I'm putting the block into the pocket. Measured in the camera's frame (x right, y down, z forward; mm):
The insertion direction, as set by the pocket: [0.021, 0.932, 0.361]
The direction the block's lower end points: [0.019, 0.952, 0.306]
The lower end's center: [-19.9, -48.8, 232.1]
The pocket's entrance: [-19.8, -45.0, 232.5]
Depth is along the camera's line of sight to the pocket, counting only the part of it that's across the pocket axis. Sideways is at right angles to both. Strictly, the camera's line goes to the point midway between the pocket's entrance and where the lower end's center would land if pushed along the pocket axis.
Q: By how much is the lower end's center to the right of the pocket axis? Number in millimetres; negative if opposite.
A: +0.1
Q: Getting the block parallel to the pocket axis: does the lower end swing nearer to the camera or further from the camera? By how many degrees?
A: further, 3°
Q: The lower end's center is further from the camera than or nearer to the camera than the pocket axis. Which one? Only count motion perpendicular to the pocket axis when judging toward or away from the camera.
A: further
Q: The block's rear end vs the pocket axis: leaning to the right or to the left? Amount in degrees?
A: 0°
